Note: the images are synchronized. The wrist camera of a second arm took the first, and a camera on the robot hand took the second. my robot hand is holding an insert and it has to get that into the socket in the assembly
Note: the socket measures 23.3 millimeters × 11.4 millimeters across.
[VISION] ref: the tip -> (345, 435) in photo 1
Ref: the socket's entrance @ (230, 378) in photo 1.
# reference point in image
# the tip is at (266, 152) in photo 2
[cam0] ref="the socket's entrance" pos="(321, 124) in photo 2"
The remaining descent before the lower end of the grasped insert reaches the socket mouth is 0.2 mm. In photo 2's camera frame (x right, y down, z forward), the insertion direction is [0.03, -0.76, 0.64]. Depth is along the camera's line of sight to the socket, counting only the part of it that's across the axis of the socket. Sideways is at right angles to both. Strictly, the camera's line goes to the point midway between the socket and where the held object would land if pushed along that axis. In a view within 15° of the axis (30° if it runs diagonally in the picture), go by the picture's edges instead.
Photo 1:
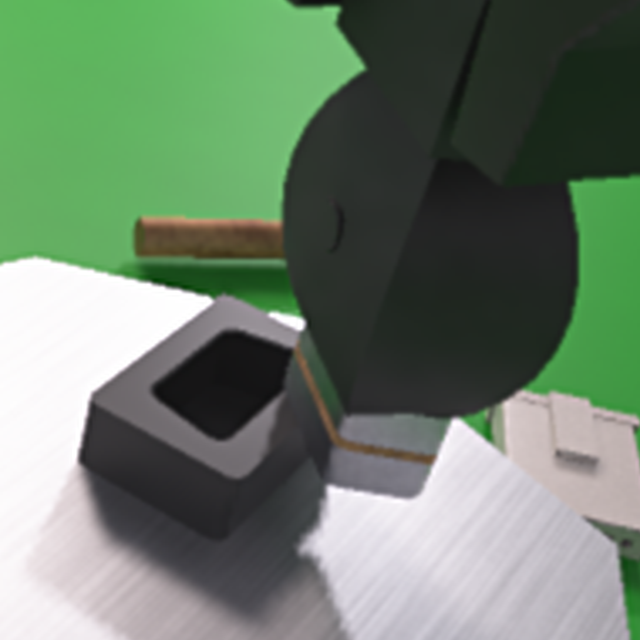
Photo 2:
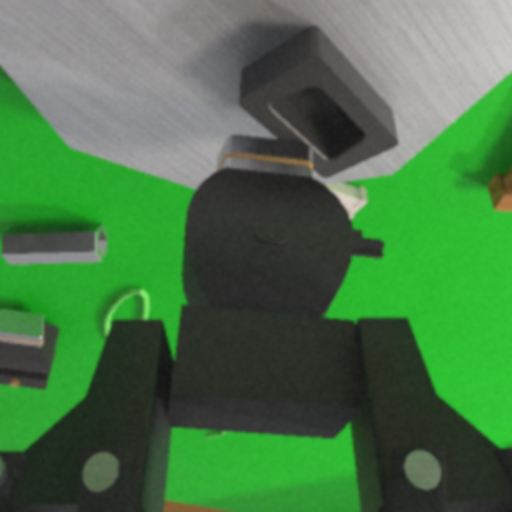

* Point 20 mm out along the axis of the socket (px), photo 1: (270, 237)
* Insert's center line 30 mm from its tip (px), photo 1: (426, 210)
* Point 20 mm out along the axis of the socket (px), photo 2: (325, 198)
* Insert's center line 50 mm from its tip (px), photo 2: (260, 370)
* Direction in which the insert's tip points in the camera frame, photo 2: [0.03, -0.76, 0.64]
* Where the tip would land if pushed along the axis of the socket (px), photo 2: (266, 152)
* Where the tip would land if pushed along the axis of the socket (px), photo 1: (345, 436)
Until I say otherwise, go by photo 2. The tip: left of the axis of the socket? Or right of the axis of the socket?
Left
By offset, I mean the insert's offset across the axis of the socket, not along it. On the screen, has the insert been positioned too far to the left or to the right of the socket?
It has been positioned too far to the left.
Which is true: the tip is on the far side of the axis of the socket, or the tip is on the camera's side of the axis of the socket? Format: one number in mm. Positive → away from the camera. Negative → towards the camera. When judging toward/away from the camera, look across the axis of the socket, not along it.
8.9
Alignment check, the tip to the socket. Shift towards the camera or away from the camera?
Towards
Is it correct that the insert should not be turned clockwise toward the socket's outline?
No
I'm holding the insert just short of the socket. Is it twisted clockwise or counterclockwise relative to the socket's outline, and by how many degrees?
Counterclockwise, 42.2 degrees.
